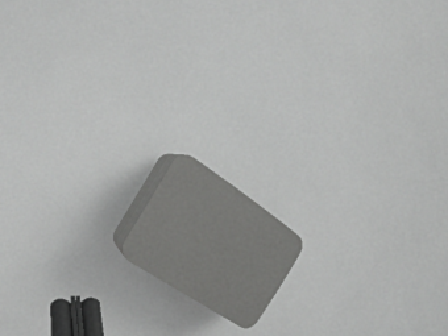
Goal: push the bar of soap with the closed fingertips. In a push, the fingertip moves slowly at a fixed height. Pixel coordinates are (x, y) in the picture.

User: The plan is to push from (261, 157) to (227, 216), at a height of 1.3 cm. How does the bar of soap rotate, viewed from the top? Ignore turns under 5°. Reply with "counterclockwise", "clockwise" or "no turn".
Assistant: no turn

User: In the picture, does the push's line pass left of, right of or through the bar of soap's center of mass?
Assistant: Through it

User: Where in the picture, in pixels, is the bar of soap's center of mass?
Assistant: (211, 242)
